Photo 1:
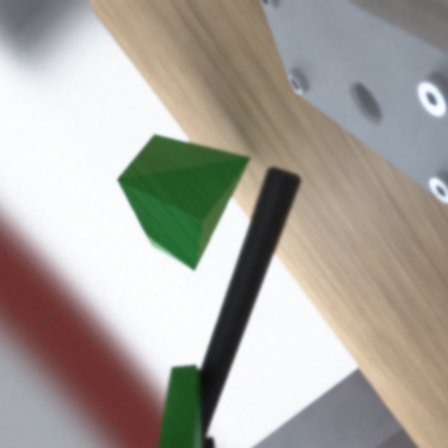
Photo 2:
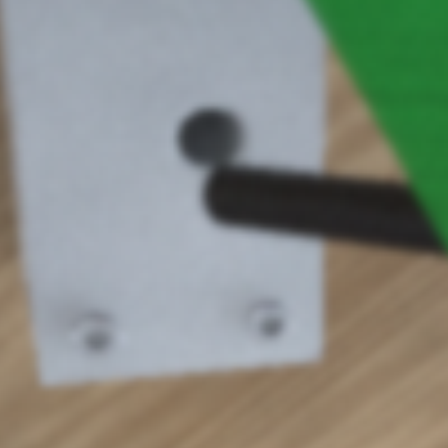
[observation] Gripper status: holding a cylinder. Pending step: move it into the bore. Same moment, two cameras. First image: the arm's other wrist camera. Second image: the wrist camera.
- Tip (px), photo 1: [285, 170]
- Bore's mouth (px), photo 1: [365, 103]
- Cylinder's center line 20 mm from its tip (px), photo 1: [242, 291]
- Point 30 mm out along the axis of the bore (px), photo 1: [211, 235]
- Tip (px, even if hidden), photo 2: [223, 194]
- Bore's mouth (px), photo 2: [211, 140]
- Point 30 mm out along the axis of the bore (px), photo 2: [273, 279]
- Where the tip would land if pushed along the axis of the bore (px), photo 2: [195, 129]
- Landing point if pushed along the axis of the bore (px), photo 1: [368, 99]
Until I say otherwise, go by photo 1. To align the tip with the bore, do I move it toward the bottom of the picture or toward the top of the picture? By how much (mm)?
0 mm
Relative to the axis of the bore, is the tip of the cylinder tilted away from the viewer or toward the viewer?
Toward
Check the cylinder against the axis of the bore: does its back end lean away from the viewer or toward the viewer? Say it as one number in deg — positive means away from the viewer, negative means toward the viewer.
14
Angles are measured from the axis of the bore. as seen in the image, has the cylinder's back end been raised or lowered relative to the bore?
it's been lowered.
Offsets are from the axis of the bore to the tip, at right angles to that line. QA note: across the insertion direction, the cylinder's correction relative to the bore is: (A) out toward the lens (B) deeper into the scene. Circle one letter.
B
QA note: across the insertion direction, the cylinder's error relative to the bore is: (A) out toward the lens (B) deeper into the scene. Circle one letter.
A
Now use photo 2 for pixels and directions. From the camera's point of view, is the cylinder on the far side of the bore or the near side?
The near side
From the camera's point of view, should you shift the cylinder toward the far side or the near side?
The far side
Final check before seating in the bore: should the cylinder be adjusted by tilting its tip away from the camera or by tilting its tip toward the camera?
It should be adjusted by tilting its tip 4° toward the camera.
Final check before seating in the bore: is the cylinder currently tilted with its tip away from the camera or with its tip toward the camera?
It is tilted with its tip 4° away from the camera.
